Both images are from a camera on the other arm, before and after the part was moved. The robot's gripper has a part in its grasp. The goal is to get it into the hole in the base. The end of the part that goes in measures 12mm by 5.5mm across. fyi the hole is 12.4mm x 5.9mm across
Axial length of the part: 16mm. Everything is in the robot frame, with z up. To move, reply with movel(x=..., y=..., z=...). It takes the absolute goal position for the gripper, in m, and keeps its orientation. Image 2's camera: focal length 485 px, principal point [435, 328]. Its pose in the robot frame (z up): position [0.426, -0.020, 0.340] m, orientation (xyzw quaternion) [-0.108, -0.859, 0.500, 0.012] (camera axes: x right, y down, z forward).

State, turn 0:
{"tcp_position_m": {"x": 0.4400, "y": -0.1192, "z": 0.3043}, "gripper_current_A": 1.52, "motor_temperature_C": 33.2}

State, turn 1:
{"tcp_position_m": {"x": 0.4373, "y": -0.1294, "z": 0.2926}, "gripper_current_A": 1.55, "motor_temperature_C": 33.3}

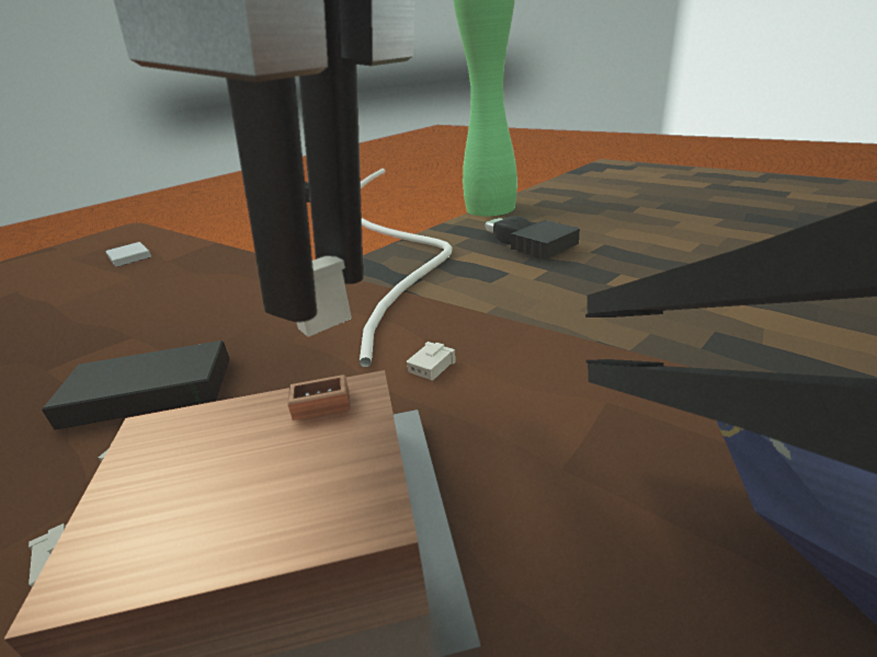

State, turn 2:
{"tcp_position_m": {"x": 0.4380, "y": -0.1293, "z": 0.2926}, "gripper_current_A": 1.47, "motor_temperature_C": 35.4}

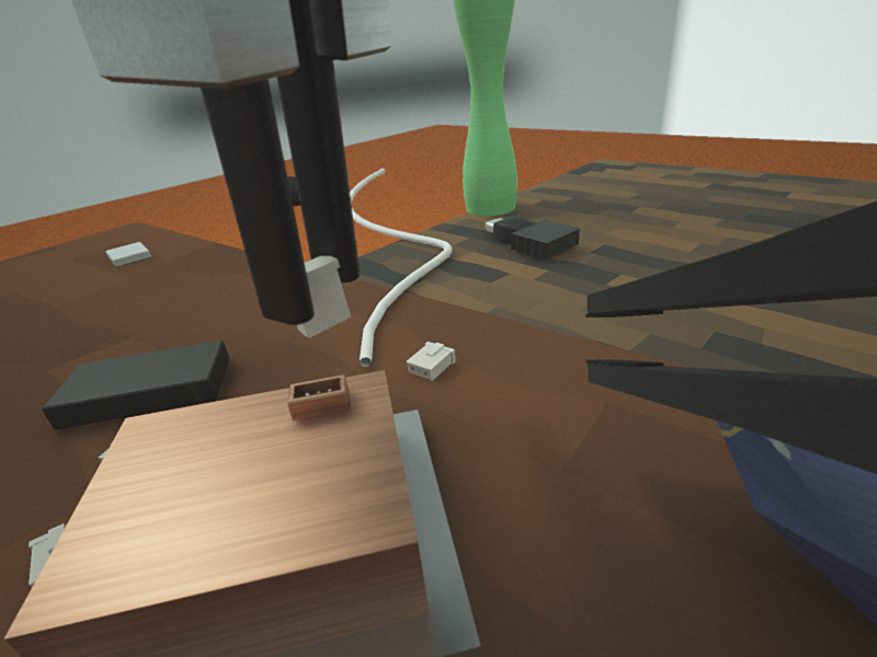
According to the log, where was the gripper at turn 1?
{"x": 0.4373, "y": -0.1294, "z": 0.2926}
